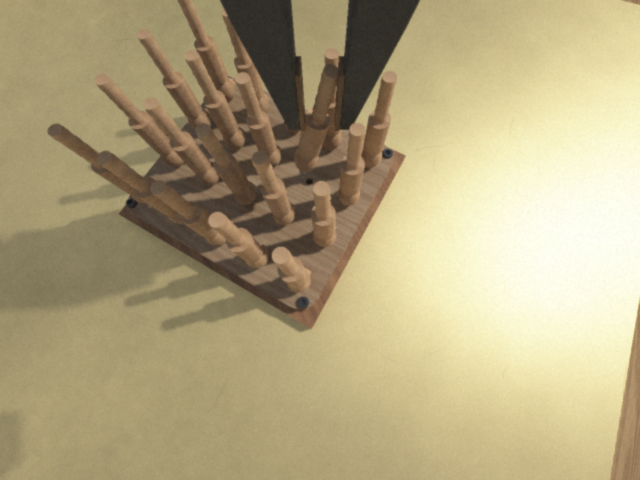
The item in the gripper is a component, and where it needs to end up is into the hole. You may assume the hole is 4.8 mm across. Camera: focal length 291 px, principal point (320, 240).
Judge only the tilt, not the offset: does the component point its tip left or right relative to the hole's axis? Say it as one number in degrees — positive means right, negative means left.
-13
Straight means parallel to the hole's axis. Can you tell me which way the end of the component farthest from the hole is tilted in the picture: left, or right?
Right
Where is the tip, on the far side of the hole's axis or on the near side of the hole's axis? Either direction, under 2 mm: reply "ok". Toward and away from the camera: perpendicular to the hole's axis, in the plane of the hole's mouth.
ok
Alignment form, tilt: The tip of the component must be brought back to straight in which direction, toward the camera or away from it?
The tip must be brought back 3° toward the camera.
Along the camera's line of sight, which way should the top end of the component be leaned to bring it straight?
Away from the camera
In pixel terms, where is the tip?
(302, 171)
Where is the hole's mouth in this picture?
(309, 181)
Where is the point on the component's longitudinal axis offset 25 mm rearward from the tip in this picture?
(309, 146)
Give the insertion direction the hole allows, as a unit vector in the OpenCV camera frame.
[0.04, 0.28, 0.96]
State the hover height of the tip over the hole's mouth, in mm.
12.1
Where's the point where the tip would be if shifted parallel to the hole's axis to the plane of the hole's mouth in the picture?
(304, 181)
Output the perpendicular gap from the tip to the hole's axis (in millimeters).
3.3
